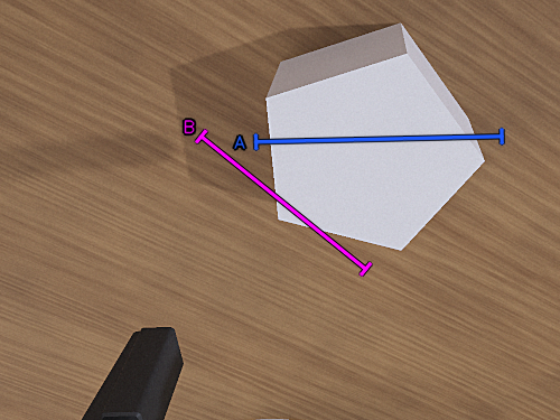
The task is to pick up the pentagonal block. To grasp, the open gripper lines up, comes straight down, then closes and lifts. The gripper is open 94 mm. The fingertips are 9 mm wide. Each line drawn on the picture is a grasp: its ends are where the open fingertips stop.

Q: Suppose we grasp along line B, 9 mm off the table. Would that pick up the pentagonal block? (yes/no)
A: no
